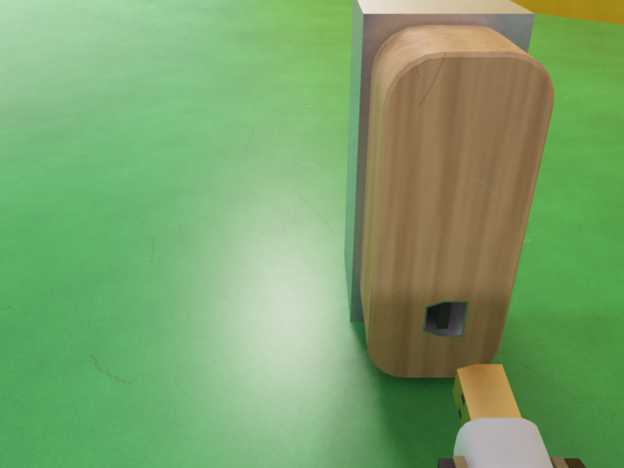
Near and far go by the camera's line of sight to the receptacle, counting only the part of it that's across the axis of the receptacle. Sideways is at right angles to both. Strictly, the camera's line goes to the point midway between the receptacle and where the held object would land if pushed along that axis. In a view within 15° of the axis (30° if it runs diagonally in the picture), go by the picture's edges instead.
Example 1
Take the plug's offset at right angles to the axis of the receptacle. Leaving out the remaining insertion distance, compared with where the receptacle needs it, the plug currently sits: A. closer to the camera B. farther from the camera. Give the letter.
A
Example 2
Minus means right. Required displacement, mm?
2 mm
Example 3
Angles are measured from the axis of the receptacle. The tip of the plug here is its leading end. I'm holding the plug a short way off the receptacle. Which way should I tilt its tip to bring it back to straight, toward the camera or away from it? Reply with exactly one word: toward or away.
away
